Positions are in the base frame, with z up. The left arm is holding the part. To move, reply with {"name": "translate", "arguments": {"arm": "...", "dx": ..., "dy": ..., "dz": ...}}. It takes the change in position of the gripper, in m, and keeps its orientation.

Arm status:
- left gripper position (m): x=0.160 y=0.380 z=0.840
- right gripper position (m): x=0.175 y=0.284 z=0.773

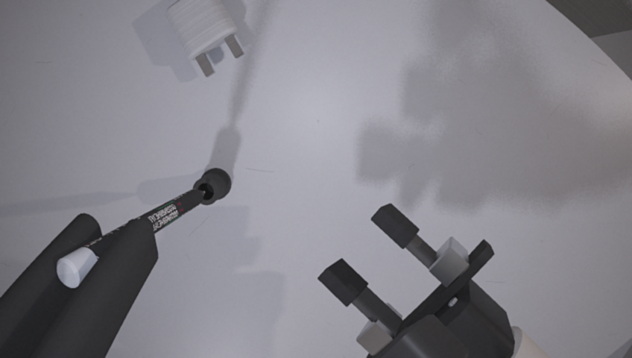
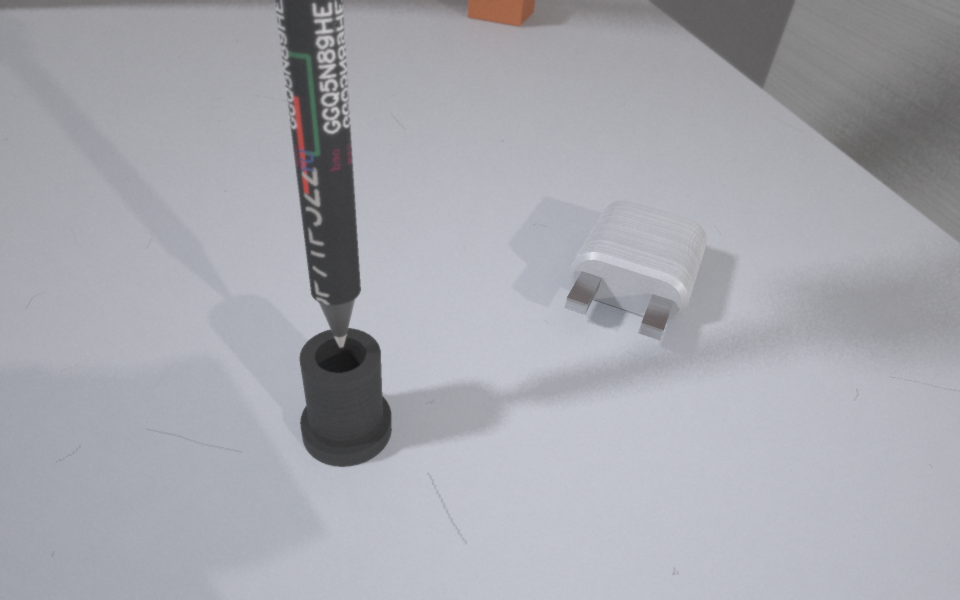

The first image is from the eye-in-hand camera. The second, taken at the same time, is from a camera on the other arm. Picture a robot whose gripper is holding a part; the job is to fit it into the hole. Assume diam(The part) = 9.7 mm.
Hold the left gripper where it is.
{"name": "translate", "arguments": {"arm": "left", "dx": 0.000, "dy": 0.000, "dz": 0.000}}
